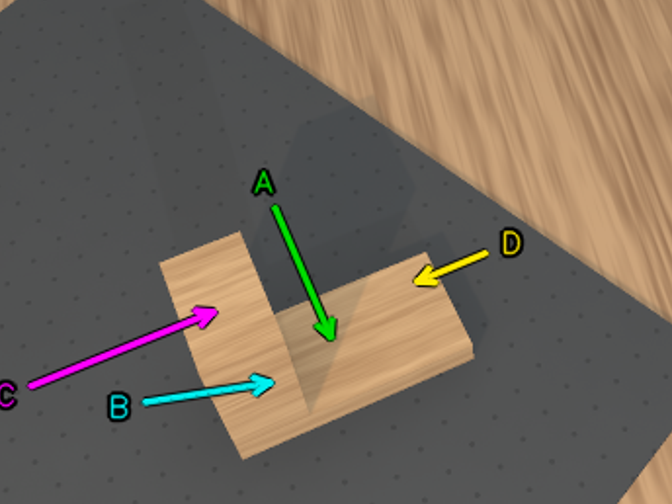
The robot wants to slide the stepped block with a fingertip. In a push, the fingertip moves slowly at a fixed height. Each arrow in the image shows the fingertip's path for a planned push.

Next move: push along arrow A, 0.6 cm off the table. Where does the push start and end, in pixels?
From (275, 207) to (331, 337)

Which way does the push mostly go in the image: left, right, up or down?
down

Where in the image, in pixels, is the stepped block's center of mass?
(279, 346)

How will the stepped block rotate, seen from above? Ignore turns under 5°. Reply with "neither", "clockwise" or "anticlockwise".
clockwise
